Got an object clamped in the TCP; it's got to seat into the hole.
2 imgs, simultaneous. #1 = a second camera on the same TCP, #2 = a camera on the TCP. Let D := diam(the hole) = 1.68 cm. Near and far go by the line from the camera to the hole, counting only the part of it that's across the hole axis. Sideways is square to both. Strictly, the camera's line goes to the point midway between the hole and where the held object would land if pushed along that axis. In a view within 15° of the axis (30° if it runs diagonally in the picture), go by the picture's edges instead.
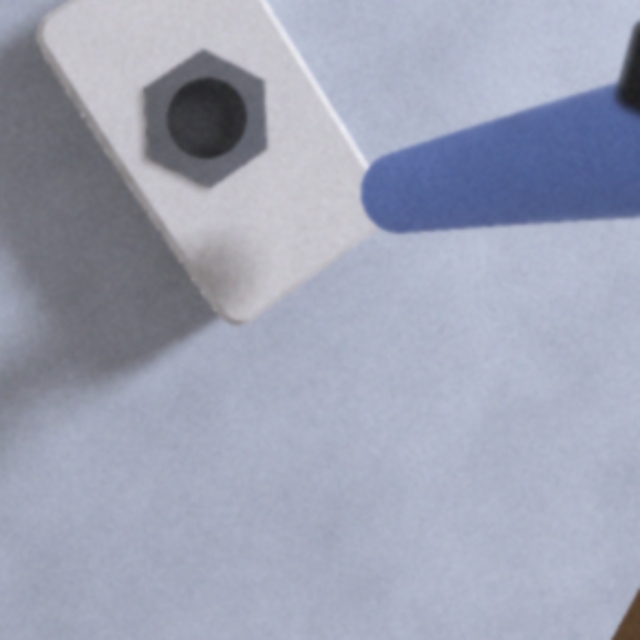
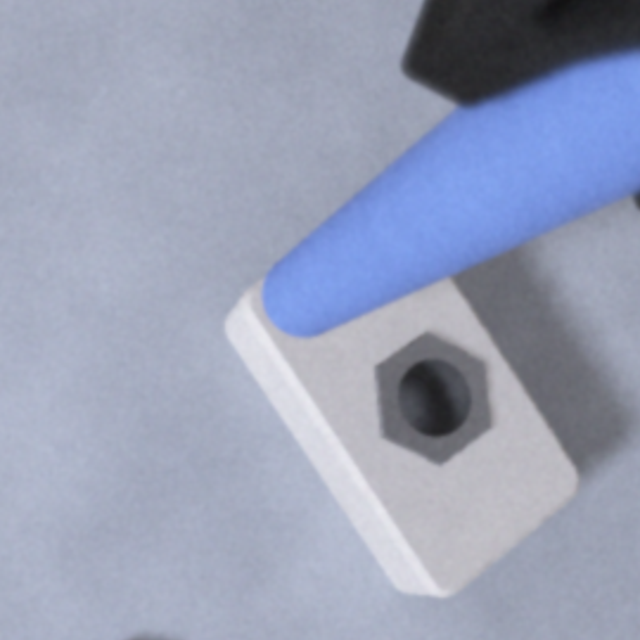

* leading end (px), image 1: [399, 192]
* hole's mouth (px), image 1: [207, 118]
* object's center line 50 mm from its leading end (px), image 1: [513, 170]
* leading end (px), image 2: [303, 295]
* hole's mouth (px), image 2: [435, 397]
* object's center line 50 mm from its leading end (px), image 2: [389, 240]
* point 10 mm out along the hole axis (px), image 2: [452, 390]
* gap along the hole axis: 23.3 mm
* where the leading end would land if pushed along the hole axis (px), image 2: [276, 322]
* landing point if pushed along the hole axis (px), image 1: [365, 190]
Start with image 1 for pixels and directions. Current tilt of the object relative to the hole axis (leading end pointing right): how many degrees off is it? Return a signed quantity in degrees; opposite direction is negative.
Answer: -1
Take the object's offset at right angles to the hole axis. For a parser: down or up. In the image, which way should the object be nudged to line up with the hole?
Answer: up
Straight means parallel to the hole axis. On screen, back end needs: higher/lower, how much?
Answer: Lower, 5°
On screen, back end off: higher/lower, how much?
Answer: Higher, 5°
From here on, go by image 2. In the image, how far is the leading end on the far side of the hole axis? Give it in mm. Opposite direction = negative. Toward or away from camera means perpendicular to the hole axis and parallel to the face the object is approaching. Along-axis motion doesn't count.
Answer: -21.4
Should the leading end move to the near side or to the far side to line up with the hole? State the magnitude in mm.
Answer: far side, 21.4 mm
